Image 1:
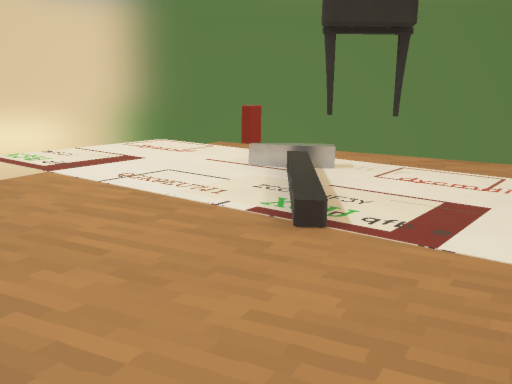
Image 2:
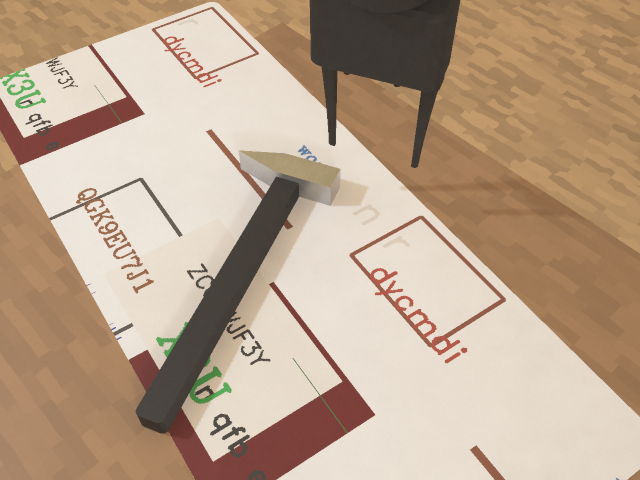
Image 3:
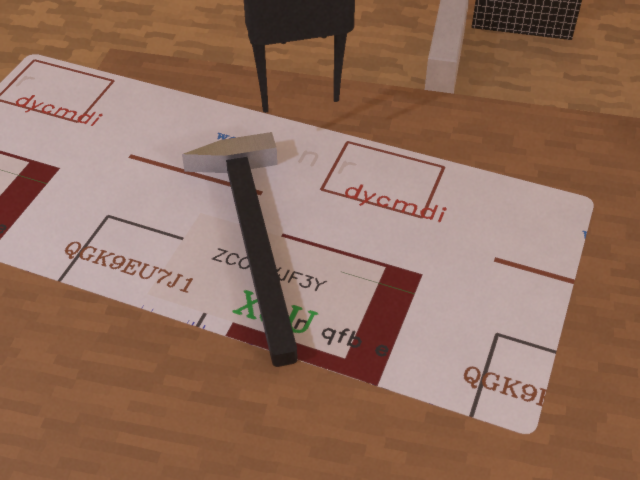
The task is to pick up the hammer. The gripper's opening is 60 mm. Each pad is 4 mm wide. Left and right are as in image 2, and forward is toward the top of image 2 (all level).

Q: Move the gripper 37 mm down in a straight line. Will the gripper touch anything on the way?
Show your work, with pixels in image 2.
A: Path of the gripper's tip: [372, 154] to [370, 188]
Height above the table: 51 mm to 14 mm
After 29 mm, a finger hits the hammer at [329, 171].
Answer: Yes.
